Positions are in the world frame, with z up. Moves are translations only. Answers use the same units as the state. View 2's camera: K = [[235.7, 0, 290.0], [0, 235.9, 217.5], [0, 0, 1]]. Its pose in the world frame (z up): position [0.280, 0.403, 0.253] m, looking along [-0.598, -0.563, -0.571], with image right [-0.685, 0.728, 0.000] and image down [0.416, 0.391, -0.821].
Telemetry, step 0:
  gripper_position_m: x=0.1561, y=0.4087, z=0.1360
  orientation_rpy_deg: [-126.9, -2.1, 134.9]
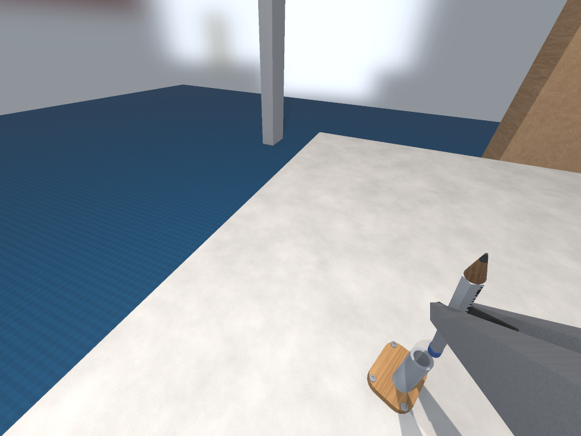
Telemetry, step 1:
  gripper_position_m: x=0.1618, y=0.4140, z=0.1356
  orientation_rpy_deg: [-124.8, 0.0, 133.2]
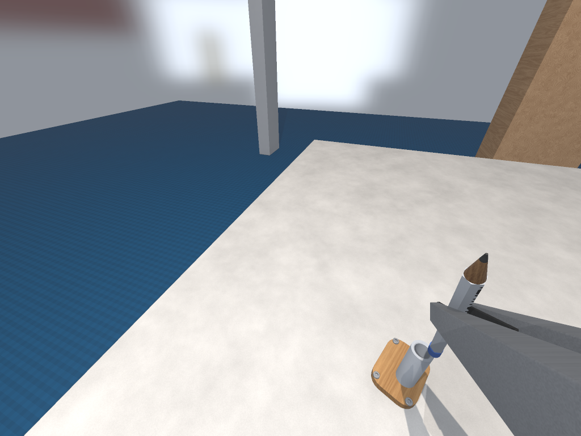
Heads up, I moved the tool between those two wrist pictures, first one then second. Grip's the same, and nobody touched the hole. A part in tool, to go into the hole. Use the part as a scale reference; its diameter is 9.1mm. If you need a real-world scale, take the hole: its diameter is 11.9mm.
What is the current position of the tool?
x=0.1618, y=0.4140, z=0.1356
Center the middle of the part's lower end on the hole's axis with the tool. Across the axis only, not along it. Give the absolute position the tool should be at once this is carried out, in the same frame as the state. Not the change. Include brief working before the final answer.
Now at x=0.1618, y=0.4140, z=0.1356
Move by x=0.0027, y=-0.0067, z=0.0000
x: 0.1618 + 0.0027 = 0.1645
y: 0.4140 - 0.0067 = 0.4073
z: 0.1356 + 0.0000 = 0.1356
Answer: x=0.1645, y=0.4073, z=0.1356
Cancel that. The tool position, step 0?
x=0.1561, y=0.4087, z=0.1360
